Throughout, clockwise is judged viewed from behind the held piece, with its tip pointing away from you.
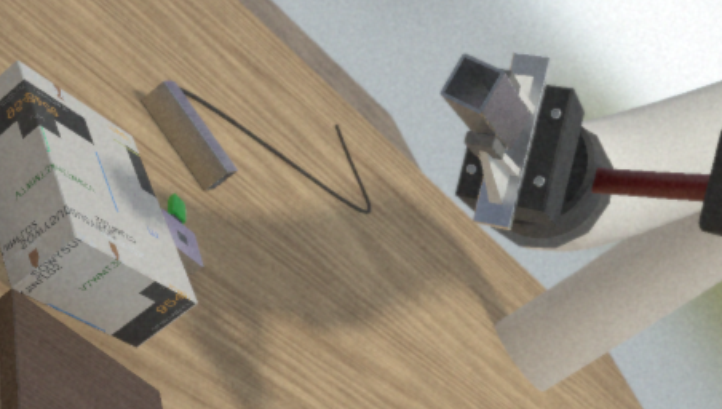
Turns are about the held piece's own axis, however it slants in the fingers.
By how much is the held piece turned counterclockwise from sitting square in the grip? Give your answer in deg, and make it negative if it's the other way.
+16.8
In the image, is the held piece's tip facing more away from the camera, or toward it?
toward
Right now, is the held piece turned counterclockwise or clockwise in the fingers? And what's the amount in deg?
16.8° counterclockwise
